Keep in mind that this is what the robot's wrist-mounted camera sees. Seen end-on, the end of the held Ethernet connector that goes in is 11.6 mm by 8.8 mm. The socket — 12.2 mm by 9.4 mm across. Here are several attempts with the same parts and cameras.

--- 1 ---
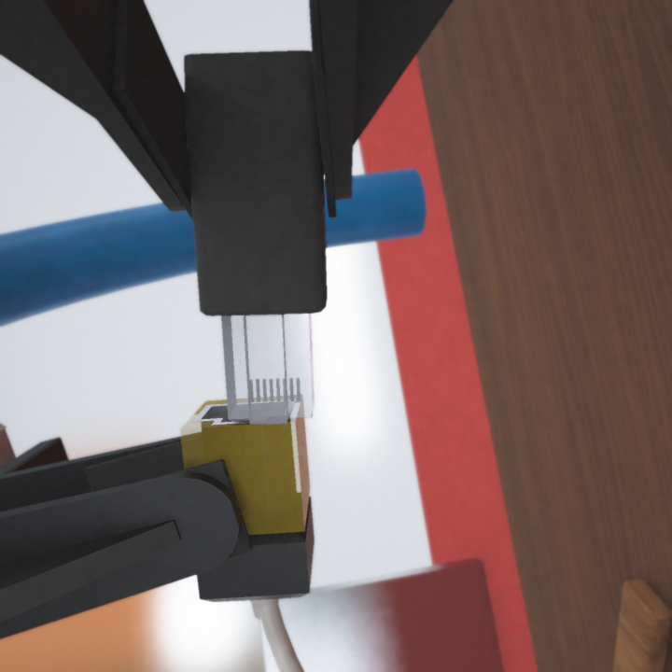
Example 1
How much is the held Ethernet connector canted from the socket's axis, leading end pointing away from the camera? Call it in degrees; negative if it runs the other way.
4
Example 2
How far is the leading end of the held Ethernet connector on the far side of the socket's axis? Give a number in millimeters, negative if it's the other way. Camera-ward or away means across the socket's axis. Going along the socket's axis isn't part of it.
-4.8
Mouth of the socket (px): (246, 410)

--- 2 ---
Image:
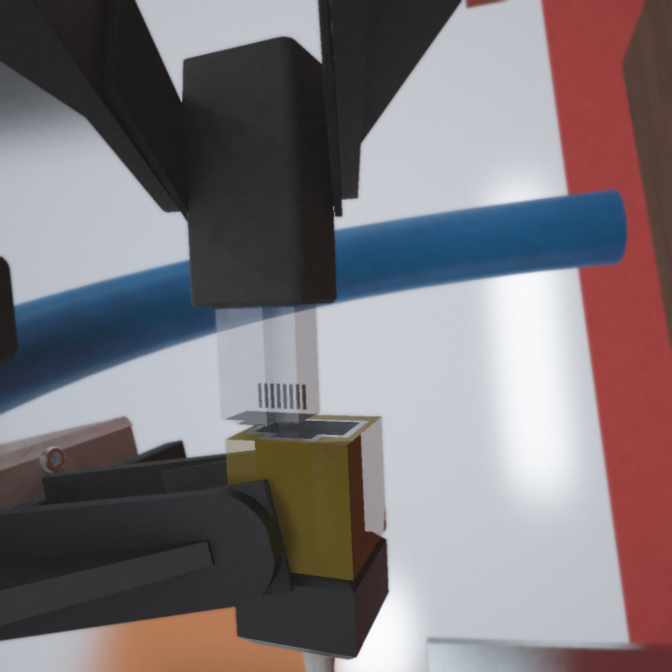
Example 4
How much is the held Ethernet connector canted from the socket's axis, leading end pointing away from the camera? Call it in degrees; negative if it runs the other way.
0
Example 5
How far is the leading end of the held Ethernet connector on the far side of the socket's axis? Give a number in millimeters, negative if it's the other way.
2.6
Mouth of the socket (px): (308, 427)
